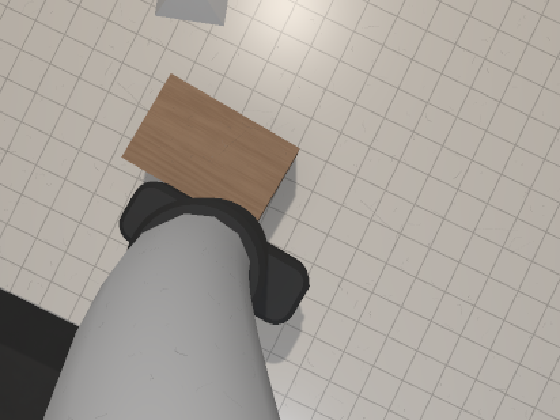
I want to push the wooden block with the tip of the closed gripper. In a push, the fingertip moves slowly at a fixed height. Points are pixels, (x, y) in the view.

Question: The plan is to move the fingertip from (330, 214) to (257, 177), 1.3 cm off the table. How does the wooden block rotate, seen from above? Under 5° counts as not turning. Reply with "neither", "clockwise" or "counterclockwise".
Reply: neither
